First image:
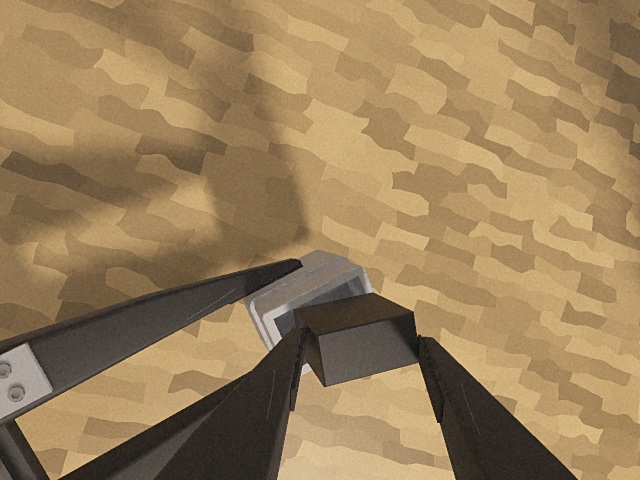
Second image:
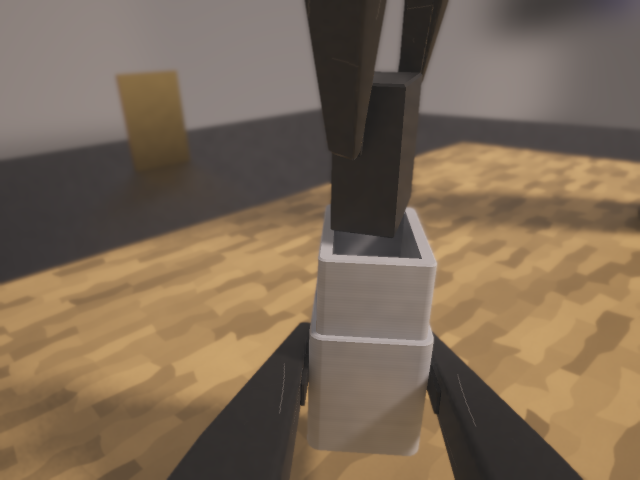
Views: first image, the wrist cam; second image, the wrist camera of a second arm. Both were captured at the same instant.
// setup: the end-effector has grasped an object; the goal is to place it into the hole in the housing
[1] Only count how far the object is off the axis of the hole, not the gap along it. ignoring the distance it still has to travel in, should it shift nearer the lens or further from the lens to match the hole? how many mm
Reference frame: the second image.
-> nearer the lens, 2.2 mm
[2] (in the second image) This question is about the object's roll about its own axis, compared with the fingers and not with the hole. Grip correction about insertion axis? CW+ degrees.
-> +13°
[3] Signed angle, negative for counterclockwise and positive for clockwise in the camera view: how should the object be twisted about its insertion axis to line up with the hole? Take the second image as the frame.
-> -14°
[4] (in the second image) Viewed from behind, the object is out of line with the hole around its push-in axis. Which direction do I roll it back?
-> Counterclockwise
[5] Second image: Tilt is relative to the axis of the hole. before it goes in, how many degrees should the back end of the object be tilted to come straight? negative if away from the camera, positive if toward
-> -3°
